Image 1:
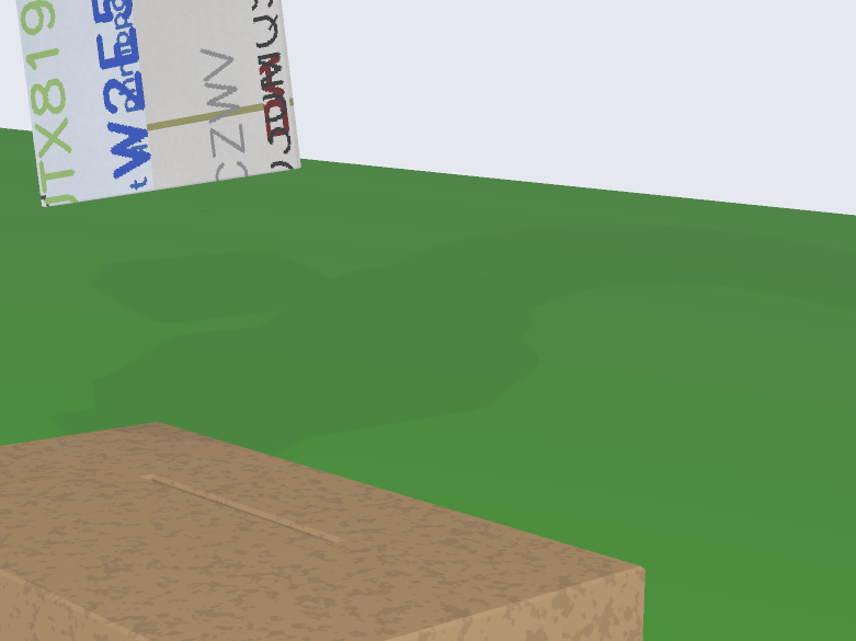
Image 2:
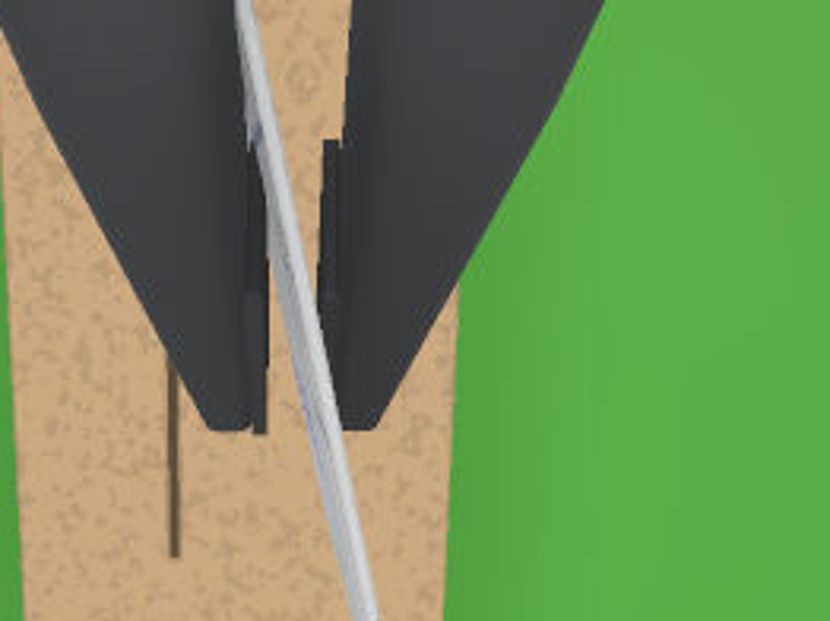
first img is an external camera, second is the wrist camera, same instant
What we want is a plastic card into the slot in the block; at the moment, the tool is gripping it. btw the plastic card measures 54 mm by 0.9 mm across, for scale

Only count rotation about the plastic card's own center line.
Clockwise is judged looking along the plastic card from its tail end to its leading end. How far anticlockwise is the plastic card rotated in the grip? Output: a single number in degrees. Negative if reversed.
13

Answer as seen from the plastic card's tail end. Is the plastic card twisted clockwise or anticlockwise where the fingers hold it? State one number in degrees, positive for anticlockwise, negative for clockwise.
13

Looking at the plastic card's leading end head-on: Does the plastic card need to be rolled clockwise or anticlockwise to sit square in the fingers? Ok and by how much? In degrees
anticlockwise, 13°
